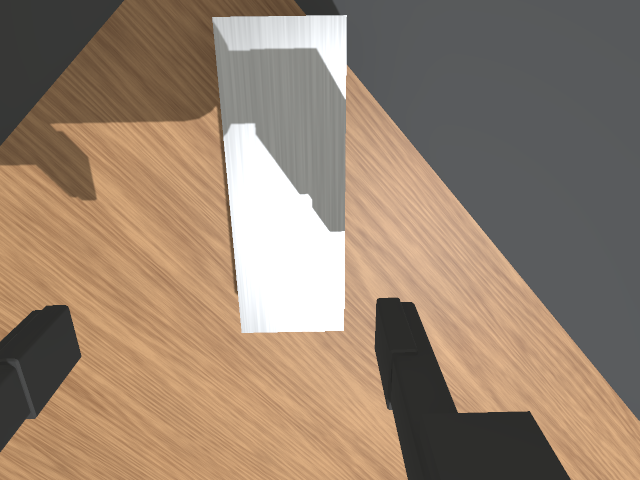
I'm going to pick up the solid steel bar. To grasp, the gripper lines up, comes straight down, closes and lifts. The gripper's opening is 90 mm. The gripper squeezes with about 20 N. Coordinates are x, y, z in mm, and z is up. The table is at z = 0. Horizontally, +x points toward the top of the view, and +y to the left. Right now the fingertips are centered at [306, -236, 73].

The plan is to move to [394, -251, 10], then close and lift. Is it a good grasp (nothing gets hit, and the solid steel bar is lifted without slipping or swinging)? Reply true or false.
false

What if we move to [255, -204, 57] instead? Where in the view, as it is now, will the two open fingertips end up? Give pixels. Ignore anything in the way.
[38, 423] and [278, 417]

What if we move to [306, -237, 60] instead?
[98, 307] and [372, 301]
